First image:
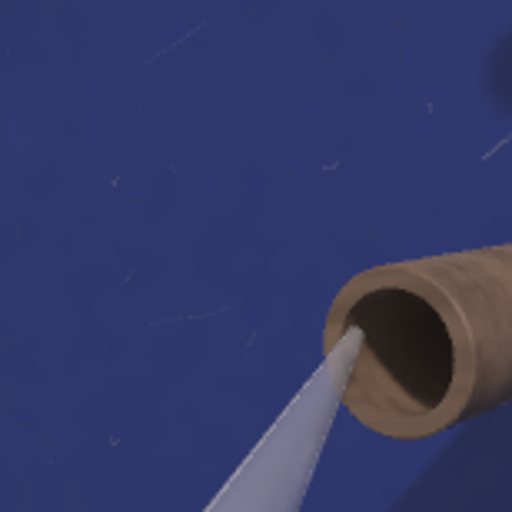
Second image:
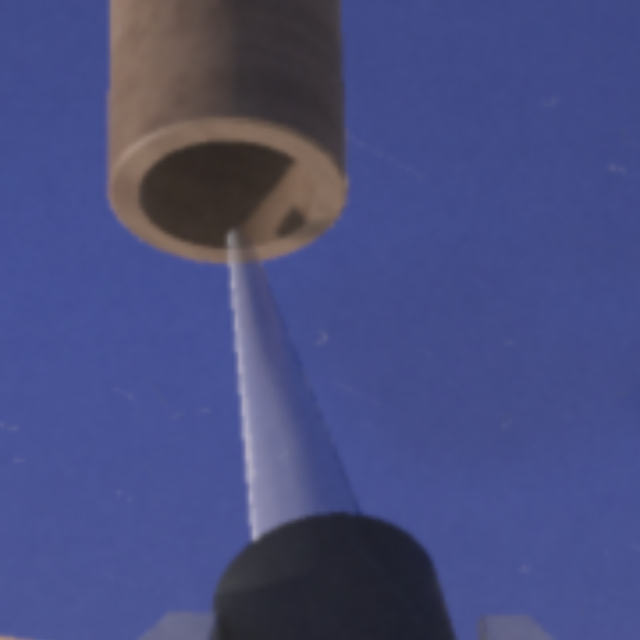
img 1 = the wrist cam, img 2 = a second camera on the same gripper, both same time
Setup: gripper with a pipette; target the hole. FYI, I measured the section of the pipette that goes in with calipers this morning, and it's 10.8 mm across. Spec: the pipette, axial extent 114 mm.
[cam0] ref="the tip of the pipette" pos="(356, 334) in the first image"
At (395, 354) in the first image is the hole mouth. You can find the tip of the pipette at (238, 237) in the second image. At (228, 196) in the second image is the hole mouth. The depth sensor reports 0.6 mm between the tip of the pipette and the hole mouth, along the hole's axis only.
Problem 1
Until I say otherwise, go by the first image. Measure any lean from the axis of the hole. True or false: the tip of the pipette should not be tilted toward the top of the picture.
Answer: True
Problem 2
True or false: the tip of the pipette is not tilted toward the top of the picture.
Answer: False
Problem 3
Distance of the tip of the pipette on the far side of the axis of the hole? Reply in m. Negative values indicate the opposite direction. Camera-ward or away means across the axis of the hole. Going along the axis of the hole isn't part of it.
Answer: 0.0045
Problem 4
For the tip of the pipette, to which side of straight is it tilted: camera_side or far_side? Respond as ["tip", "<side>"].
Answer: ["tip", "far_side"]
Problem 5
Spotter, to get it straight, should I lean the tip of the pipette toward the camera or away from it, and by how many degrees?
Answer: Toward the camera, 10°
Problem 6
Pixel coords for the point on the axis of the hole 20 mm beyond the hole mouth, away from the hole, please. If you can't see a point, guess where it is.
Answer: (303, 382)
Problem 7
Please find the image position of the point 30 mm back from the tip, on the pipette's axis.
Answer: (284, 460)
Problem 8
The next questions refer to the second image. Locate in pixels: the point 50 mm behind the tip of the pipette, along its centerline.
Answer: (315, 559)
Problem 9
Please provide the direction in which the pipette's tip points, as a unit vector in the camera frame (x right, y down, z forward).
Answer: [-0.17, -0.69, 0.71]
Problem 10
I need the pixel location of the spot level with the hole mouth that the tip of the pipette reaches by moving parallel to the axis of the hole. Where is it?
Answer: (238, 232)
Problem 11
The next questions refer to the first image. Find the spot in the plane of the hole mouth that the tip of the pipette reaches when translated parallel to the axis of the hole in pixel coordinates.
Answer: (359, 333)
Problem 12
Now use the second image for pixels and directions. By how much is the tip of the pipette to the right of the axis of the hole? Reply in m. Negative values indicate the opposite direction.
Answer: 0.0009
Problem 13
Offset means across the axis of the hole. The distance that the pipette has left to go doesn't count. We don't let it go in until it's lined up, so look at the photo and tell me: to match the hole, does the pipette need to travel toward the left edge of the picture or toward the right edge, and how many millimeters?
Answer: Toward the left edge, 0.9 mm
